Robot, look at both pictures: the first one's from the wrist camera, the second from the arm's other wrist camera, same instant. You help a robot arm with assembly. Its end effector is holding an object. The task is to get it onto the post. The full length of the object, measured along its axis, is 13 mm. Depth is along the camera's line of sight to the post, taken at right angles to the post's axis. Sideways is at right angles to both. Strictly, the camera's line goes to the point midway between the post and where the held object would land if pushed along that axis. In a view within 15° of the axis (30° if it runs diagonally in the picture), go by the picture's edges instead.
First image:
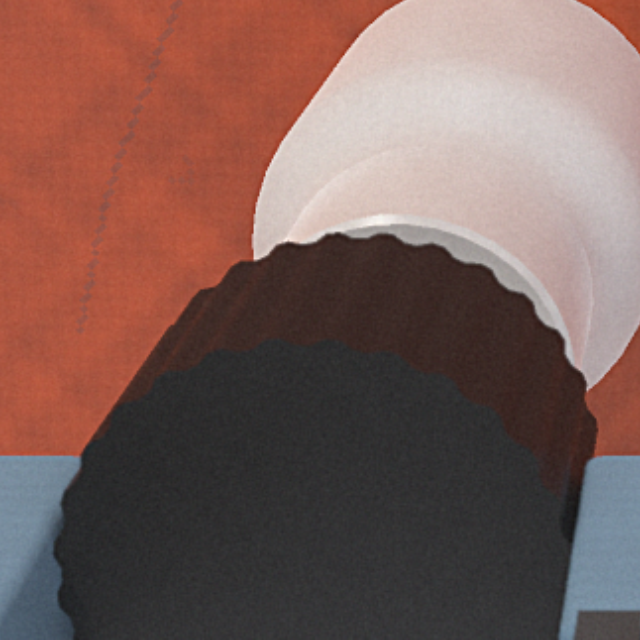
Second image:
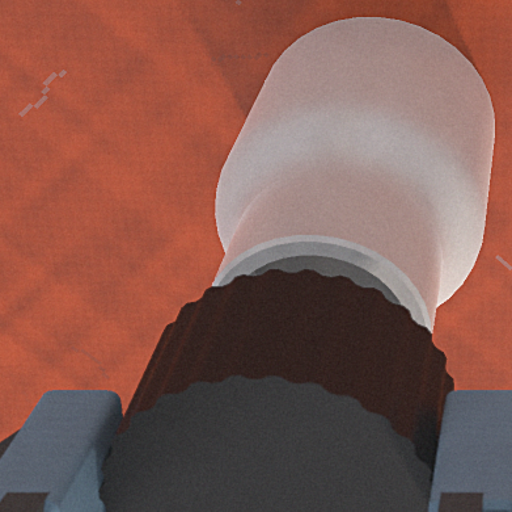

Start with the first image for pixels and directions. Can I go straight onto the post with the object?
Yes. It's lined up and straight, so slide it straight on.
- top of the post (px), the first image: (402, 377)
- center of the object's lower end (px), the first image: (369, 445)
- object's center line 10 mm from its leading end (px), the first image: (330, 541)
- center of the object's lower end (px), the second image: (303, 394)
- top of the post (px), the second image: (317, 333)
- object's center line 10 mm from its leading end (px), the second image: (280, 478)
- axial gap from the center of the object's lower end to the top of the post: 8.4 mm
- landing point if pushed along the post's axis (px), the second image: (321, 333)
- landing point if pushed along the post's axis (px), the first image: (397, 377)
